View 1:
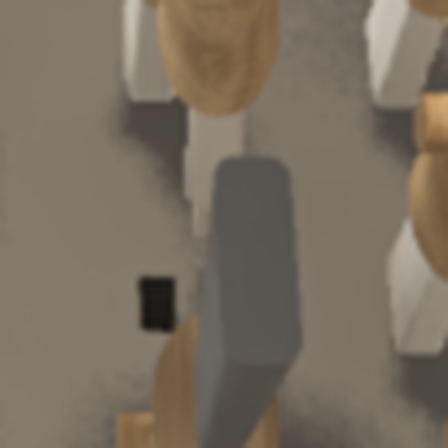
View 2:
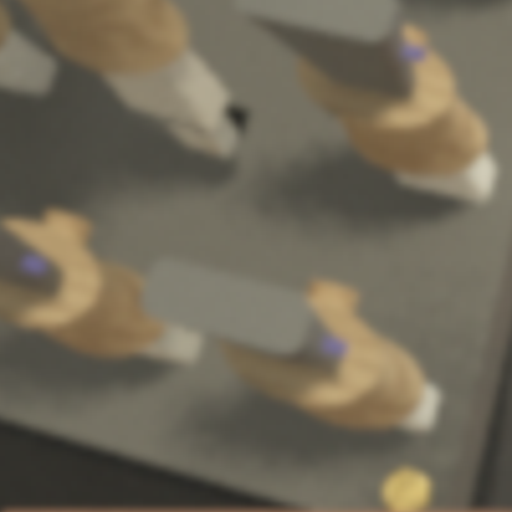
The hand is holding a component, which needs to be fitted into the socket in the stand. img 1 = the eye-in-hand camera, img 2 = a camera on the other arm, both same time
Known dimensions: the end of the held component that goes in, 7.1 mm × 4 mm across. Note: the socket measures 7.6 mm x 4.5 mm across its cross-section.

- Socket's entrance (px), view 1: (158, 303)
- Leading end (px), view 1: (214, 211)
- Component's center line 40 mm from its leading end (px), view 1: (218, 31)
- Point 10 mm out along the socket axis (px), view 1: (164, 267)
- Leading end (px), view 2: (211, 138)
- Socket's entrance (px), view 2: (221, 118)
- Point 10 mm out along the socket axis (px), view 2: (203, 102)
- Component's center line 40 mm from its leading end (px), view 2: (118, 30)
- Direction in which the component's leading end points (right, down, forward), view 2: [0.22, 0.50, 0.84]
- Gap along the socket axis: 15.1 mm
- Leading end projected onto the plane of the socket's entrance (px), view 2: (240, 162)
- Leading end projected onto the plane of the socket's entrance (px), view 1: (201, 269)

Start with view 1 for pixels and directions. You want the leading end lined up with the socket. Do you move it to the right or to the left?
Left

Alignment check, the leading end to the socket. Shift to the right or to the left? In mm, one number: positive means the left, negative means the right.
4.4

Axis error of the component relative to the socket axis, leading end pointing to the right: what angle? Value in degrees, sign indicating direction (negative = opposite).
4.7

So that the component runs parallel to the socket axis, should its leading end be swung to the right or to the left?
Left

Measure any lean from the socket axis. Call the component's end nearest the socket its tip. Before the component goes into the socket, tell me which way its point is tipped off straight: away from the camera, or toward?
Away

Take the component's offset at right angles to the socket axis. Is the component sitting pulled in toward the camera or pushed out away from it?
Pushed out away from the camera, 5.8 mm.

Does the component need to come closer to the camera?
Yes.

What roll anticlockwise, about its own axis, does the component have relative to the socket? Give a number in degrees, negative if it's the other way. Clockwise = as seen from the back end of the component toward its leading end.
-3.8

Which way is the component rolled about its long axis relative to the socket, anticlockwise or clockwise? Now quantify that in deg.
Clockwise, 3.8 degrees

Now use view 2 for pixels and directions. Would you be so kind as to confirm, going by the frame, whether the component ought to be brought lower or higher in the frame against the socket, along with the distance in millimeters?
Higher, 6.6 mm
